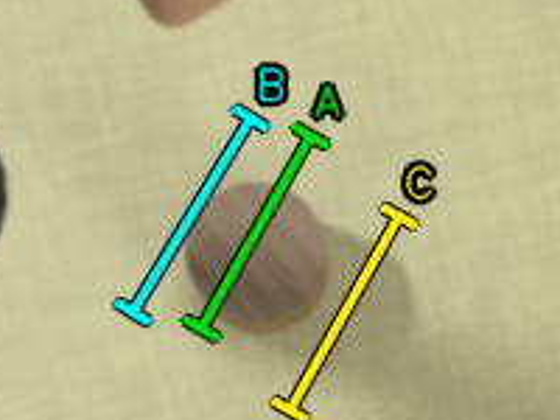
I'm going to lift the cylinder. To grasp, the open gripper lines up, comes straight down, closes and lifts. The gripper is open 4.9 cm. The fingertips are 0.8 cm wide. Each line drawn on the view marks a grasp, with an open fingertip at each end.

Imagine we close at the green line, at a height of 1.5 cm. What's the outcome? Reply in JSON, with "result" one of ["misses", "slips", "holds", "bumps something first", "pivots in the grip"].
{"result": "holds"}
